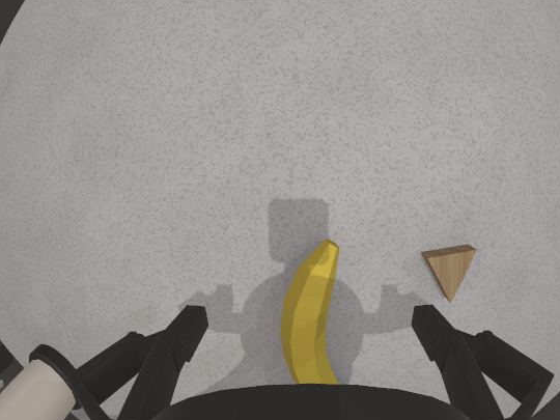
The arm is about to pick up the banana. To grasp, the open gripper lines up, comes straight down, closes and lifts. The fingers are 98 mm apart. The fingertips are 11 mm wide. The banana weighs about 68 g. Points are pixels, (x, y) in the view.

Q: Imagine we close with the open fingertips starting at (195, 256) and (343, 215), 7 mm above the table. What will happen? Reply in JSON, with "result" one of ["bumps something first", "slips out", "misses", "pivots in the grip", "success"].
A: {"result": "misses"}
